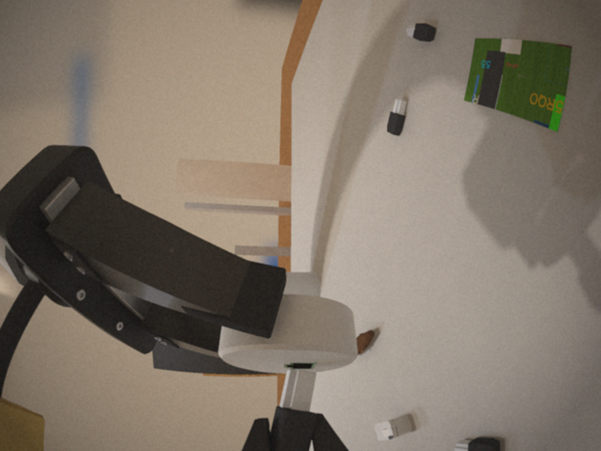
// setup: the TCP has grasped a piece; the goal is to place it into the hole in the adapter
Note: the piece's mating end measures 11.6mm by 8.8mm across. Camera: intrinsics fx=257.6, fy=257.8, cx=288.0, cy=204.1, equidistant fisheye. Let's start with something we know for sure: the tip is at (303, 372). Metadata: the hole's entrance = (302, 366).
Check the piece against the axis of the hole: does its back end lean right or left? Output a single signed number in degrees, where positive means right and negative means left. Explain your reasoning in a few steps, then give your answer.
Tip at (303, 372)
30 mm back along its center line: (287, 446)
If it were straight, that would be at (302, 448)
The difference has a component of 15.7 px left
At about 2.91 px/mm, that's 15.7 / 2.91 = 5.4 mm
Its back end leans asin(5.4 / 30) = 10° that way, so its tip points right
Final answer: -10
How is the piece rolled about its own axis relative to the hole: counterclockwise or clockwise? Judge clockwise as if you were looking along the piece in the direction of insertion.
Clockwise
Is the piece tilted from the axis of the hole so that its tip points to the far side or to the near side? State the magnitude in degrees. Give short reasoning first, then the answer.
If it were straight, the piece would be seen about 81° from end-on
It's seen about 84° from end-on
Its back end leans 84 - 81 = 3° to the far side, so its tip points to the near side
Final answer: Near side, 3 deg
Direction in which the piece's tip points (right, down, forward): [0.19, -0.72, 0.67]
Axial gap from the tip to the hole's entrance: 2.5 mm
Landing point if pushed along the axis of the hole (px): (303, 366)
